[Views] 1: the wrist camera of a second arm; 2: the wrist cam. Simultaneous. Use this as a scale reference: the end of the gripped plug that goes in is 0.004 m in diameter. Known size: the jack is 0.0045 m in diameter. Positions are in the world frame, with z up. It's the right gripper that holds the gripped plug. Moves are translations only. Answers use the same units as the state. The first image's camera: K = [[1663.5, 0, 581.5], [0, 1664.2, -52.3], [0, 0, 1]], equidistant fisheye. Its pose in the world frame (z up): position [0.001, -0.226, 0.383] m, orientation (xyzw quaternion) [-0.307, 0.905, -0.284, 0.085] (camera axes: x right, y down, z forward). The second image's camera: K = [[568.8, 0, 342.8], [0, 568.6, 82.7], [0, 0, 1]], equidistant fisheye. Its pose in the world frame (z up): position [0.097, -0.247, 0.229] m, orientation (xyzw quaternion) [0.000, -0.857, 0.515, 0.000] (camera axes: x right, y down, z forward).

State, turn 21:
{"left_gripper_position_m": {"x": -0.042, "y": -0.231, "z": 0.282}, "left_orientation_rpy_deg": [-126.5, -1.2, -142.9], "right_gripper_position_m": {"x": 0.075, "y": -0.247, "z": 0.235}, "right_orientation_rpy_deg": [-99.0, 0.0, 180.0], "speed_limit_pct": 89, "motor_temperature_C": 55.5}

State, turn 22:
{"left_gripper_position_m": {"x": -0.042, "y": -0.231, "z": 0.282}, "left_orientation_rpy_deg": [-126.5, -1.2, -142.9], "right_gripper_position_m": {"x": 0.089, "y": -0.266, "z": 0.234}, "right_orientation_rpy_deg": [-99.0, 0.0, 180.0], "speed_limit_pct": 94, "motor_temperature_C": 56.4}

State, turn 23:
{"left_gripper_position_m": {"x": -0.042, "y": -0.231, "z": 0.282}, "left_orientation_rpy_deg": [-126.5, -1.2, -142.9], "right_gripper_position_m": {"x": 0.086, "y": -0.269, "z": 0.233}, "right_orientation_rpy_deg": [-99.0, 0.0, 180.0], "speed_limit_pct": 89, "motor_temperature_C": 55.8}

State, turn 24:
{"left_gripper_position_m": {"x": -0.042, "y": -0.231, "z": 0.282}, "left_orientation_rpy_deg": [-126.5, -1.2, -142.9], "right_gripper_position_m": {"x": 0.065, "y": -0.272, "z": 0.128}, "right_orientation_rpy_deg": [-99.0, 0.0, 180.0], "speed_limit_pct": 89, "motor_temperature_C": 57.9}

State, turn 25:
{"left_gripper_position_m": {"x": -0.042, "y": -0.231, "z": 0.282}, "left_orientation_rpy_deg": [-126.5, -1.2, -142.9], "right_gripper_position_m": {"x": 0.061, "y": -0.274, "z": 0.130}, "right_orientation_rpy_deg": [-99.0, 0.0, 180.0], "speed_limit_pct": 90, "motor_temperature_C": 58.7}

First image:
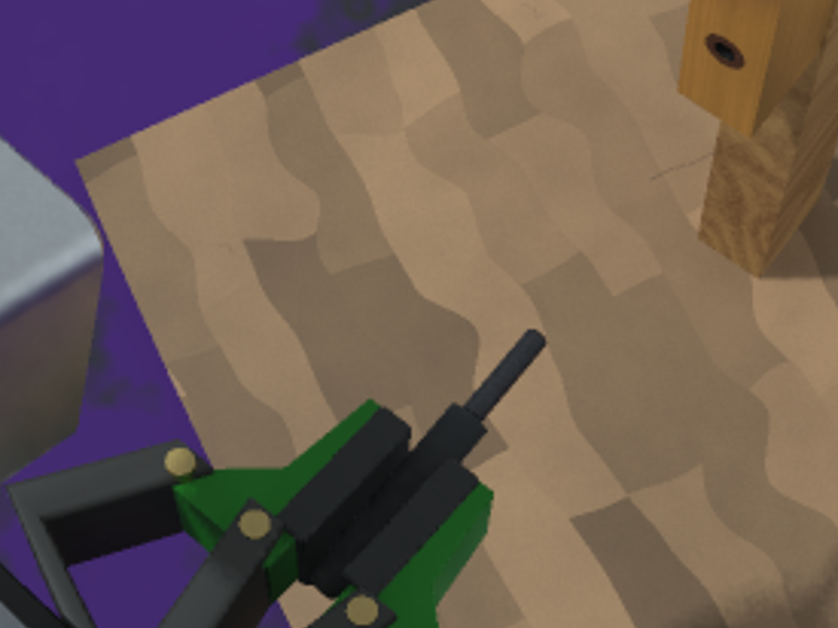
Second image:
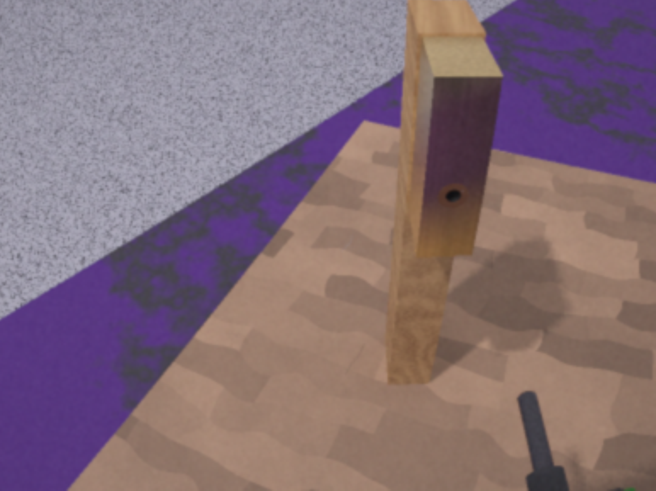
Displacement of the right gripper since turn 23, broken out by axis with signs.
{"x": -0.025, "y": -0.005, "z": -0.103}
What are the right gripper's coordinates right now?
{"x": 0.061, "y": -0.274, "z": 0.130}
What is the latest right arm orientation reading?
[-99.0, 0.0, 180.0]
